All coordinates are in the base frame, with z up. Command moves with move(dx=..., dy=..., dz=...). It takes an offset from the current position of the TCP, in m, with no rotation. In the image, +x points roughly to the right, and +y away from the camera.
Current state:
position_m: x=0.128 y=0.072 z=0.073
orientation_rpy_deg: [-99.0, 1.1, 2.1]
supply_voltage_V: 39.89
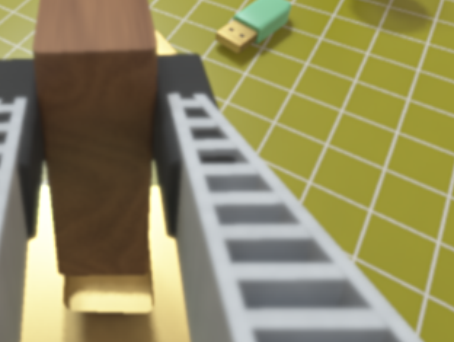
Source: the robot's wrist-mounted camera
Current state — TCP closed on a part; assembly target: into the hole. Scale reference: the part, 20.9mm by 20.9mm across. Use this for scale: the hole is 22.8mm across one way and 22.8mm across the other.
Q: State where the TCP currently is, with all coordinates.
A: x=0.128 y=0.072 z=0.073
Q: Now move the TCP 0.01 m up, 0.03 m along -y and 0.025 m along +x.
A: move(dx=0.025, dy=-0.030, dz=0.010)
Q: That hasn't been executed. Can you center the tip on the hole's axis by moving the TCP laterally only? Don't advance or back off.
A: move(dx=0.001, dy=0.000, dz=0.000)
